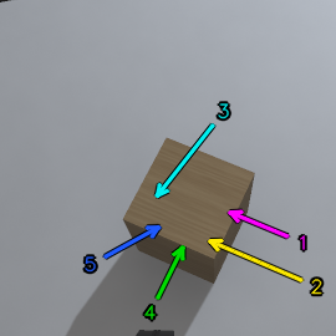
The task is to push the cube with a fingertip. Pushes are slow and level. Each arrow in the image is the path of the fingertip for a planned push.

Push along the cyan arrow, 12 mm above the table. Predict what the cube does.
It slides, and turns counterclockwise by about 50° (seen from above).
